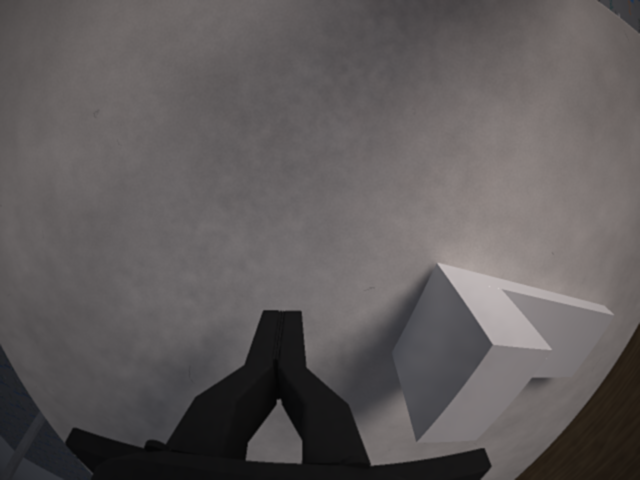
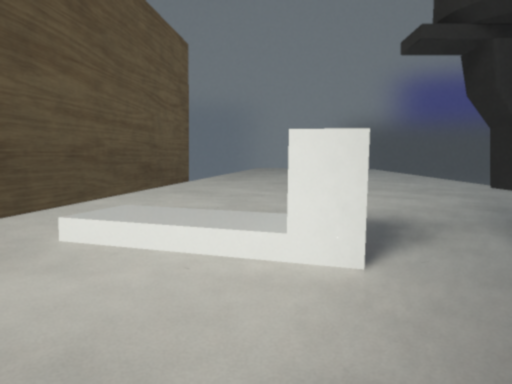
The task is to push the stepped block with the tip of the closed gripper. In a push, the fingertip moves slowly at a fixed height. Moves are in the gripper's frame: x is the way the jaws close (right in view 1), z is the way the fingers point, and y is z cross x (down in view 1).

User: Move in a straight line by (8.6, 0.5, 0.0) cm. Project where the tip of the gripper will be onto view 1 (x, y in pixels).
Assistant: (497, 331)

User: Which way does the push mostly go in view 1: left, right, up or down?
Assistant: right

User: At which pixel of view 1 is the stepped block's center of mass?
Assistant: (504, 345)

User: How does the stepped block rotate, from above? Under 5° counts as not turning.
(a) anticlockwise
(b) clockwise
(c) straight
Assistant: b

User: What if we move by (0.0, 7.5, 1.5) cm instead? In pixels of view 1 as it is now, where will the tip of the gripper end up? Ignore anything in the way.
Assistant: (293, 417)

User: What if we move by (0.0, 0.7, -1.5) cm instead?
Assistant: (281, 377)

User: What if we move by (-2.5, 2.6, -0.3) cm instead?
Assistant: (224, 382)

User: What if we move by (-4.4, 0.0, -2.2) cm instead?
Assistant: (146, 366)

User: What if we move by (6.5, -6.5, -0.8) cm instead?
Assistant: (507, 157)

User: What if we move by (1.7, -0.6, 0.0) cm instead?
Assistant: (332, 318)
